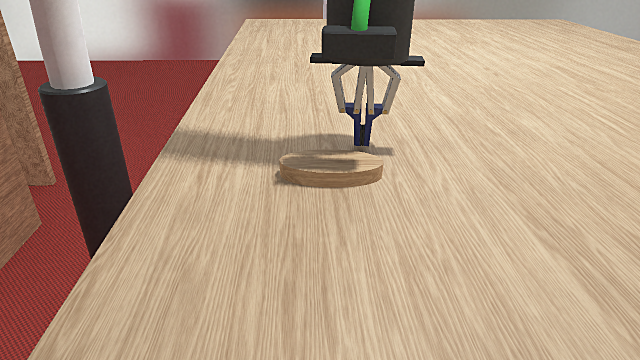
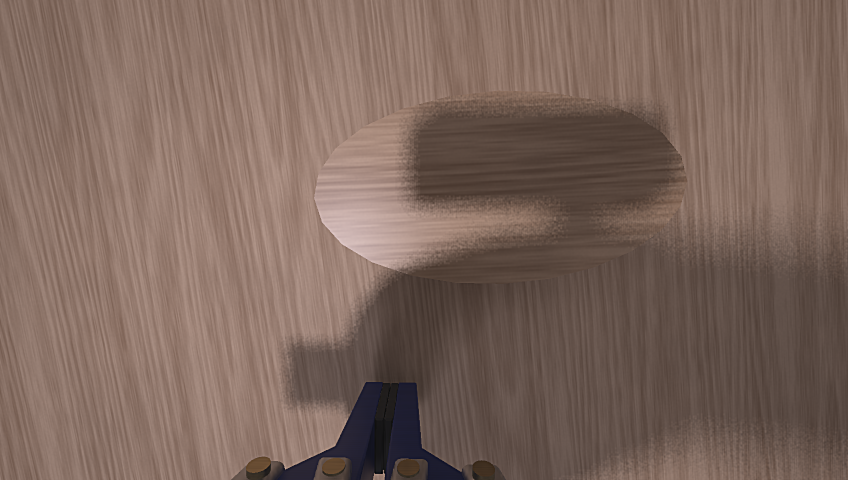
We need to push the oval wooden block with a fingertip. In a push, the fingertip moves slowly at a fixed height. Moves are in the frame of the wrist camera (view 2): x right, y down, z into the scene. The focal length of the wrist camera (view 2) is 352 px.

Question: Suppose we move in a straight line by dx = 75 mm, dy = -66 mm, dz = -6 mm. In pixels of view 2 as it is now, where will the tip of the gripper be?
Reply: (638, 198)

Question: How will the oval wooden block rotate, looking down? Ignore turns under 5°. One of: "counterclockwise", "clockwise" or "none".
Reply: counterclockwise
